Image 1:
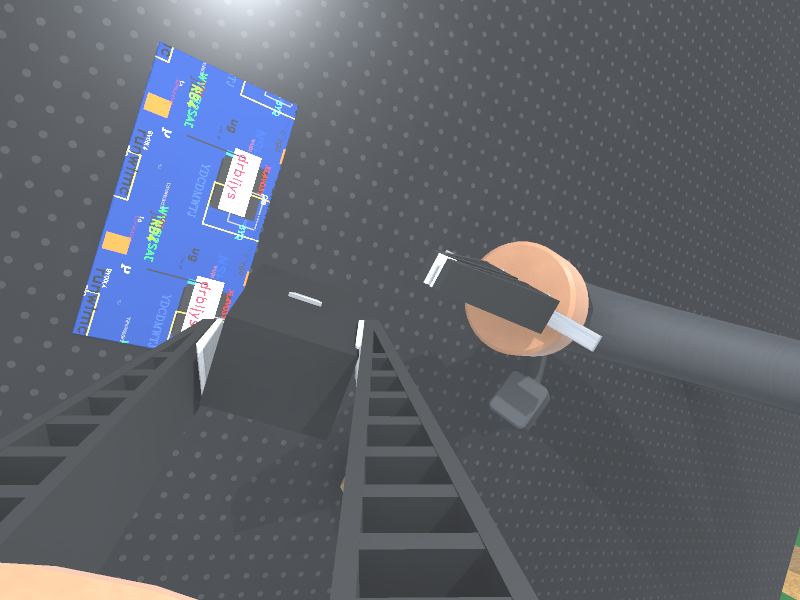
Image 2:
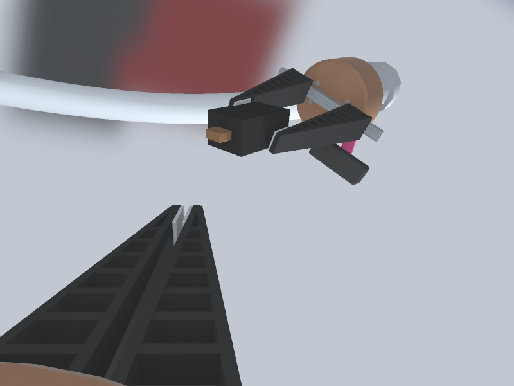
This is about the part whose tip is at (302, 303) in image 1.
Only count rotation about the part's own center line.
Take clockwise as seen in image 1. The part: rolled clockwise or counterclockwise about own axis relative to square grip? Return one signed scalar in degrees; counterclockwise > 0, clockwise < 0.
-19.9
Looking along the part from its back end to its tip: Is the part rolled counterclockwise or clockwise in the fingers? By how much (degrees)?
clockwise, 19.9°
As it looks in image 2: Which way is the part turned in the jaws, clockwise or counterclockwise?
counterclockwise
